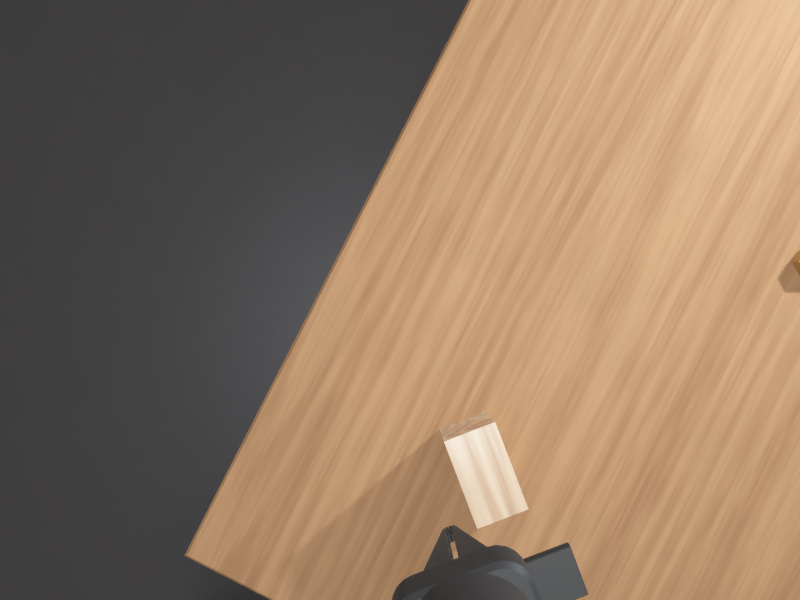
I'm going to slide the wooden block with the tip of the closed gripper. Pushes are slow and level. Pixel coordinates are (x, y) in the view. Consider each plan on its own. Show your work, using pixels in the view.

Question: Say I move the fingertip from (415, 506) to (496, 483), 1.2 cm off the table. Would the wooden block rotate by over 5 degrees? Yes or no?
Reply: Center of mass: (481, 467)
Looking along the push, its line passes 1.7 cm right of the center of mass.
Pushing on the right turns it counterclockwise.
Answer: Yes

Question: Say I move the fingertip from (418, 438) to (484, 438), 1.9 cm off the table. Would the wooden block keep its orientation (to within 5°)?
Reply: Center of mass: (481, 467)
Looking along the push, its line passes 1.9 cm left of the center of mass.
Pushing on the left turns it clockwise.
Answer: No

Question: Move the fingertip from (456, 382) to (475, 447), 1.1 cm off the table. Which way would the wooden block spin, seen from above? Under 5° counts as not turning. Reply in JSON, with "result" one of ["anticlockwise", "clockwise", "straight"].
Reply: Center of mass: (481, 467)
The line of the push goes through the center of mass.
That leaves almost no lever to turn it.
Answer: {"result": "straight"}

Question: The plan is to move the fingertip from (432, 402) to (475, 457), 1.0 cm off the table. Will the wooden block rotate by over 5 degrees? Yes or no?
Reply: Center of mass: (481, 467)
The line of the push goes through the center of mass.
That leaves almost no lever to turn it.
Answer: No
